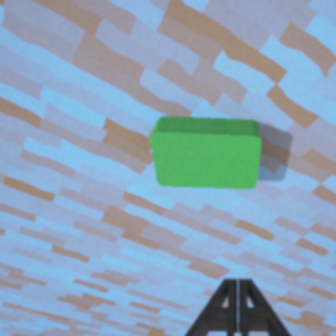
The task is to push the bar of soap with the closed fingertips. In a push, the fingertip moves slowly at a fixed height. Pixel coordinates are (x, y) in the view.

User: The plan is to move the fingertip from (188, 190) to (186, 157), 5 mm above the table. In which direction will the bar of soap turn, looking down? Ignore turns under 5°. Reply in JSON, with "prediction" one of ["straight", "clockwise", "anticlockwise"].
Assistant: {"prediction": "clockwise"}
